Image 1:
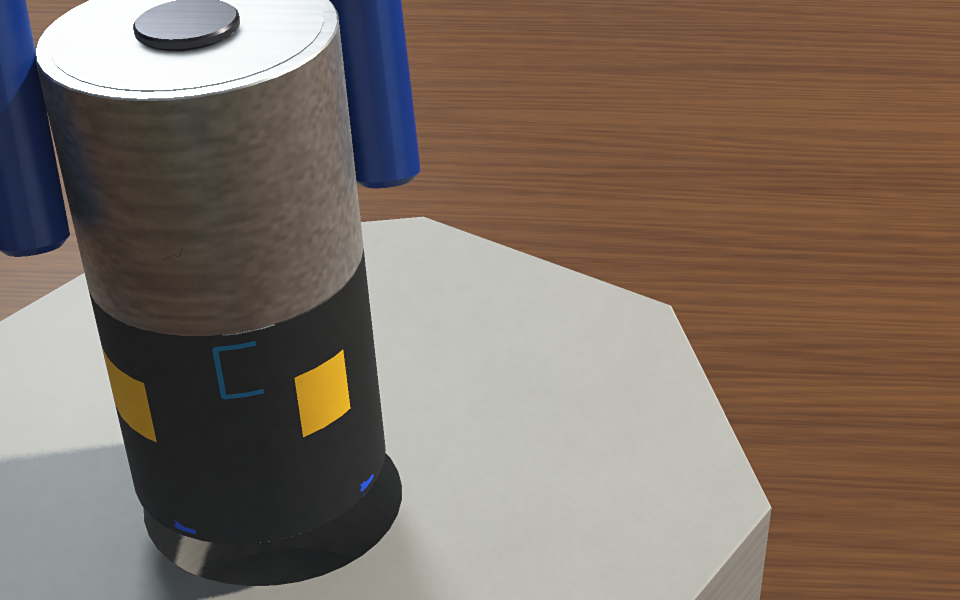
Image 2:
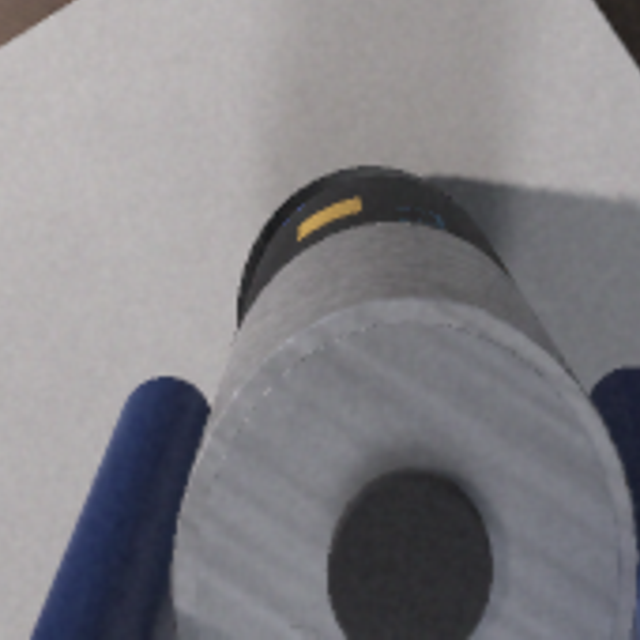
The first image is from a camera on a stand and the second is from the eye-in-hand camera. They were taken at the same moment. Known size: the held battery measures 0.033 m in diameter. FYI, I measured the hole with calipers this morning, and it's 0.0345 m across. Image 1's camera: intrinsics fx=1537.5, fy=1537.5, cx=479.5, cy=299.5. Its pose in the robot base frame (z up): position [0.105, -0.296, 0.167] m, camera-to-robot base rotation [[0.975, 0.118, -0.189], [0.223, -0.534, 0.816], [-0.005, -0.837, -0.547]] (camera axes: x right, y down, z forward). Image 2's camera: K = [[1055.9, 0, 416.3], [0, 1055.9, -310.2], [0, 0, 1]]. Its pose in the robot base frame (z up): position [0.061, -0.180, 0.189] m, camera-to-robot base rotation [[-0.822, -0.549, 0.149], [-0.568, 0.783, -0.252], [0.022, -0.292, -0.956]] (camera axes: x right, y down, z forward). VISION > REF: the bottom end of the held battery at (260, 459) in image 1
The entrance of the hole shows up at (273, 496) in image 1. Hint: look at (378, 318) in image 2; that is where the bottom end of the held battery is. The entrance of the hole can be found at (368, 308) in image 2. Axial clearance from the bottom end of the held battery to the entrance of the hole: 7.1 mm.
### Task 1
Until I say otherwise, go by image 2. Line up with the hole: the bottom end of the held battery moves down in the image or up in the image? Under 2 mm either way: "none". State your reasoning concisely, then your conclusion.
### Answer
Tip at (378, 318), hole at (368, 308)
Gap along the axis ≈ 7.1 mm
Pushed straight in, it lands at (379, 303)
Its miss has a component of 5.0 px up in the image
Scale that way ≈ 8.56 px/mm
Offset = 5.0 / 8.56 = 0.6 mm
Final answer: none

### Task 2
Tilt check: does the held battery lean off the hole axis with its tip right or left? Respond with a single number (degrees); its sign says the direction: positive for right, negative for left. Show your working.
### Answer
Tip at (378, 318)
50 mm back along its center line: (400, 493)
If it were straight, that would be at (370, 491)
The difference has a component of 30.2 px right
At about 12.51 px/mm, that's 30.2 / 12.51 = 2.4 mm
Its rear end leans asin(2.4 / 50) = 3° that way, so its tip points left
Final answer: -3
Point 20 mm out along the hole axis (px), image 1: (261, 375)
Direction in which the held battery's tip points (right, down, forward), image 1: [0.05, 0.83, 0.56]
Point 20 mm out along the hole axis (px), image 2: (364, 355)
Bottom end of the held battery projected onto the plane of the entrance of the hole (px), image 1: (265, 501)
